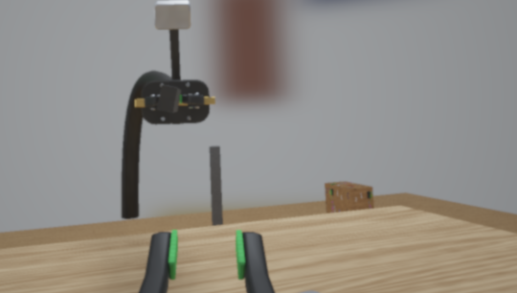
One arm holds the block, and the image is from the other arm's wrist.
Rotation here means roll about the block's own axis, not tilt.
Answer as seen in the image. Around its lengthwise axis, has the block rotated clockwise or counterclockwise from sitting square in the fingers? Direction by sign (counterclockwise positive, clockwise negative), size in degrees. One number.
-12
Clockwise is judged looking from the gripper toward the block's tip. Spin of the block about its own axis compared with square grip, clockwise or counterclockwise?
Counterclockwise
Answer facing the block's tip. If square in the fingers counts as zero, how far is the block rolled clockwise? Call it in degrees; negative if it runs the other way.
12
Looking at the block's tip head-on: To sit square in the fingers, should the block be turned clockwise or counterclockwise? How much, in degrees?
12° counterclockwise
